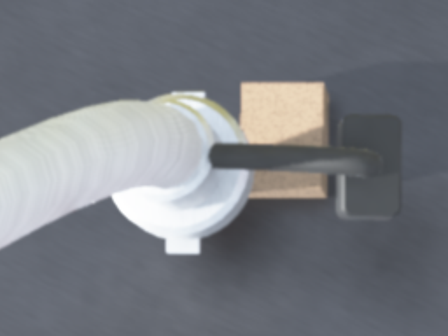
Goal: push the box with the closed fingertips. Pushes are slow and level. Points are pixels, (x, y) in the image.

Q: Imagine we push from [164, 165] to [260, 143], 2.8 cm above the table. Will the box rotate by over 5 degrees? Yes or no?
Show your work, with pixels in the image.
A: In the image, it goes mostly right.
The center of mass is at [284, 140].
The push's line passes through the center of mass.
Pushing right, through the center of mass, slides it with almost no turn.
Answer: No
